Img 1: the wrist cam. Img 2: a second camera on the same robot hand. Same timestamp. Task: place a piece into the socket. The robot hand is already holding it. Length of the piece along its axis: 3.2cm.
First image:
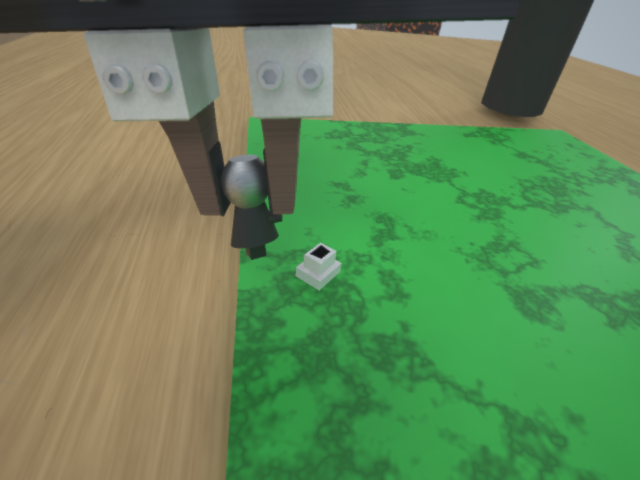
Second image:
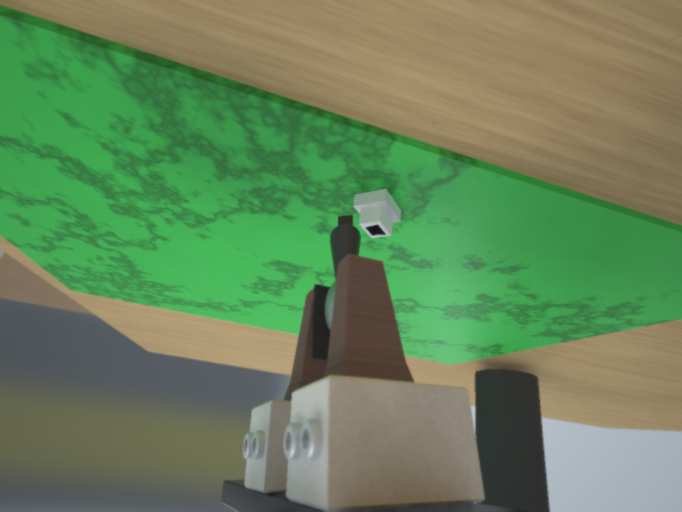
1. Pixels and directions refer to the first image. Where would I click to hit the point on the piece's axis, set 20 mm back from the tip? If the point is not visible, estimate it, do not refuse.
(249, 197)

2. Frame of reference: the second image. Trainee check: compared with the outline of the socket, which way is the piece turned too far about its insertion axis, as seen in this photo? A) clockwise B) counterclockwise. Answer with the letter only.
A

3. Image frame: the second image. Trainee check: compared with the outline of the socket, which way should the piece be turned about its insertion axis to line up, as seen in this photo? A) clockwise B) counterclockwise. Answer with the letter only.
B

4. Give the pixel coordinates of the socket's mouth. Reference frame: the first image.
(320, 252)

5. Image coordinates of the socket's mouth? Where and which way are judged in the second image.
(375, 230)

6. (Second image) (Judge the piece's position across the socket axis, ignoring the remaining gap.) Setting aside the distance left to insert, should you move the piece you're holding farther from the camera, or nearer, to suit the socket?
Farther

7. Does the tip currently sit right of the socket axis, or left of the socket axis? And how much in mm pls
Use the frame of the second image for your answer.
9 mm left

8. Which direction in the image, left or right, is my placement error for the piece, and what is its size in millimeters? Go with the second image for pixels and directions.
Left, 9 mm

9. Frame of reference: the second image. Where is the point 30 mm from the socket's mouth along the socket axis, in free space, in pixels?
(366, 313)

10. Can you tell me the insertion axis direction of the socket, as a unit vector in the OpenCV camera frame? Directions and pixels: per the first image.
[-0.09, 0.79, 0.61]

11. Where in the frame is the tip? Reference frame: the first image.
(257, 255)

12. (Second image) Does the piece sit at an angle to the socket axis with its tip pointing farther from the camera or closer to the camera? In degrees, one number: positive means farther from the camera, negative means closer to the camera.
4

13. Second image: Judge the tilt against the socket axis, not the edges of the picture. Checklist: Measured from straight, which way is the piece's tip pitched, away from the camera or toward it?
The tip is pitched 4° away from the camera.

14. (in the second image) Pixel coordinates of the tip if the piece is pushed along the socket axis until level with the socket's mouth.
(351, 180)

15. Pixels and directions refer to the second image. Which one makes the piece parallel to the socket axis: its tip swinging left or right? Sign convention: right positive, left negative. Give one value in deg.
8

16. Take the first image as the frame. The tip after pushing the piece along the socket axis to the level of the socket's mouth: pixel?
(258, 284)

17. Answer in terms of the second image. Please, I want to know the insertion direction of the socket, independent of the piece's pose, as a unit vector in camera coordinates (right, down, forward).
[0.13, -0.90, 0.41]

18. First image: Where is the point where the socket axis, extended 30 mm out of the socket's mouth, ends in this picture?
(328, 183)

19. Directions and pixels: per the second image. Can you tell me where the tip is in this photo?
(345, 221)

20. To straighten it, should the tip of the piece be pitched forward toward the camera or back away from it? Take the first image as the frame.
The tip should be pitched back away from the camera.

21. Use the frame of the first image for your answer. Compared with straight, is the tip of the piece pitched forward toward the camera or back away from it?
The tip is pitched forward toward the camera.
